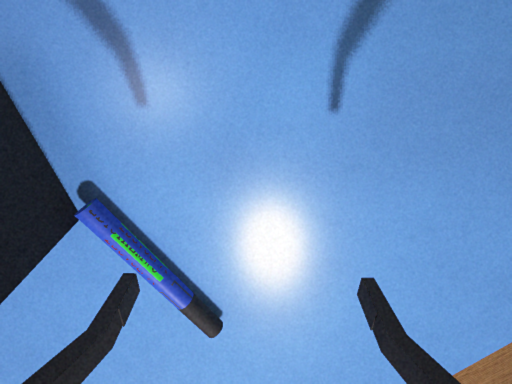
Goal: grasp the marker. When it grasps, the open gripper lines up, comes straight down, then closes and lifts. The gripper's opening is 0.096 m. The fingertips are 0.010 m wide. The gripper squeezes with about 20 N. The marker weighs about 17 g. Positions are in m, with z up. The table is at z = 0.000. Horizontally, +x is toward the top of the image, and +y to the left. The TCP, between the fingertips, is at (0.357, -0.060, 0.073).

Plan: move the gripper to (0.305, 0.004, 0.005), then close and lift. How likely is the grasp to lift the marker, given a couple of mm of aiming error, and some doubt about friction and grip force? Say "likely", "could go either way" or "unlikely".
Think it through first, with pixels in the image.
Open fingertips: (97, 263) and (229, 266)
Their height above the table: 0.005 m
Way in: clear.
The fingers overlap it by 0.011 m from their tips.
Width at the pads: 0.023 m
Once gripped, the pads press on it head-on.
Weight: about 17 g
Center of mass: (159, 276), 0.010 m horizontally from the middle of where it's gripped
The pads can hold that.
Answer: likely

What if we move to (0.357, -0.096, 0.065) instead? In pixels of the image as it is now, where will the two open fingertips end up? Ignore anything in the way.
(222, 268) and (430, 272)

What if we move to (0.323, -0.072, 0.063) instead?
(181, 315) and (365, 318)

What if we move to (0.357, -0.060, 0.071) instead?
(140, 278) and (357, 282)

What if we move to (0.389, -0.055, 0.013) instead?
(155, 159) and (326, 163)

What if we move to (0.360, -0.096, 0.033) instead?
(227, 222) and (400, 226)
